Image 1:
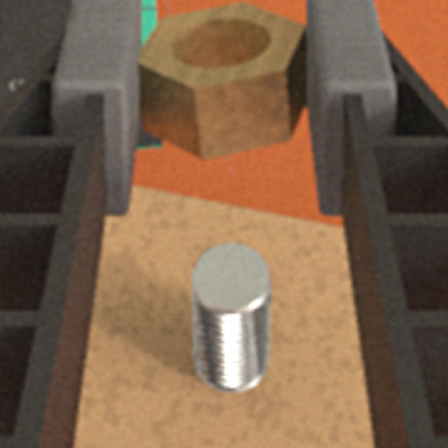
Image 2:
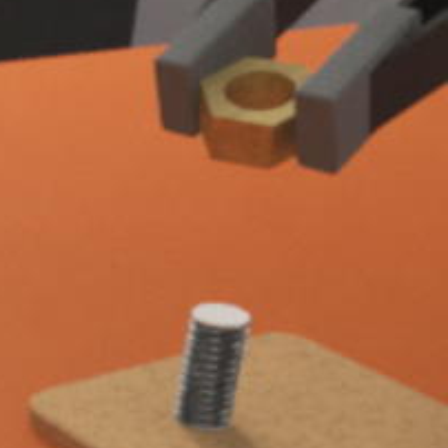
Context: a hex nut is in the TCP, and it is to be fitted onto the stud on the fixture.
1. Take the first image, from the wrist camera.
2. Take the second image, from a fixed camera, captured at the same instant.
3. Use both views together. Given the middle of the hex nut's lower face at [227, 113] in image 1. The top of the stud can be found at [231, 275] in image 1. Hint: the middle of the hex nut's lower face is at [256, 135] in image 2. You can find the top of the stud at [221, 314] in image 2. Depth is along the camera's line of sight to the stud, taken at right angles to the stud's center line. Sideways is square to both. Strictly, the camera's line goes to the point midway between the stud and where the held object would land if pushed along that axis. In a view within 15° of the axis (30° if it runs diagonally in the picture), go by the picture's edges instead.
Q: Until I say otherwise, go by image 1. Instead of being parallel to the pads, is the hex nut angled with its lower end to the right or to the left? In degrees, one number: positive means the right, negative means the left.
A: 5

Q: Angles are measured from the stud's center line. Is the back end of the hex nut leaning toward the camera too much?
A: No

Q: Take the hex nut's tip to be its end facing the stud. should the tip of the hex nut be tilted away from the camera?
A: yes

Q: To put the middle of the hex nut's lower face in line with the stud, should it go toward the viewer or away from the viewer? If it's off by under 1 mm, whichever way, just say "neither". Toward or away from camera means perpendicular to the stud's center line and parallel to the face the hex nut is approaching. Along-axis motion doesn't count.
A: neither

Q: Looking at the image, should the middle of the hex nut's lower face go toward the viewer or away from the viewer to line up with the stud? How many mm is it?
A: 0.6 mm toward

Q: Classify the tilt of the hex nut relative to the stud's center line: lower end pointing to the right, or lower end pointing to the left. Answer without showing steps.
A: Right
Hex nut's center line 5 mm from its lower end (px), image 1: [223, 72]
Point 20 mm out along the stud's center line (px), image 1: [232, 178]
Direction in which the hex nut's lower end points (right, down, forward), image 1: [0.09, 0.92, 0.37]
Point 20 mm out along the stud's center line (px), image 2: [243, 200]
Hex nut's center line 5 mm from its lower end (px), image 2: [258, 109]
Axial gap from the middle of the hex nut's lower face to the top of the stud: 30.9 mm
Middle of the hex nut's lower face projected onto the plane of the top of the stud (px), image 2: [222, 316]
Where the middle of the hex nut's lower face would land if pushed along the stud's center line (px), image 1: [227, 271]

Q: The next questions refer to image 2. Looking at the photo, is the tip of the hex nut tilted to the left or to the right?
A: To the right.

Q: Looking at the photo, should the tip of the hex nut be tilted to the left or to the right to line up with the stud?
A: To the left.
